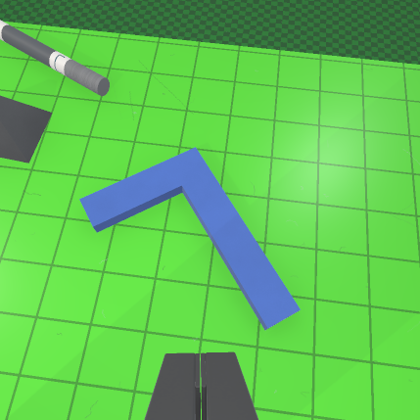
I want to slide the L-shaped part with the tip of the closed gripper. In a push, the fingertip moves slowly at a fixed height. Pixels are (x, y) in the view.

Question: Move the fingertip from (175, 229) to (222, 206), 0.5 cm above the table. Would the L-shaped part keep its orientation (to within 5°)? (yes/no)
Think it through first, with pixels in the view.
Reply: In the view, it goes mostly right.
The center of mass is at (195, 219).
The push's line passes through the center of mass.
Pushing right, through the center of mass, slides it with almost no turn.
Answer: yes
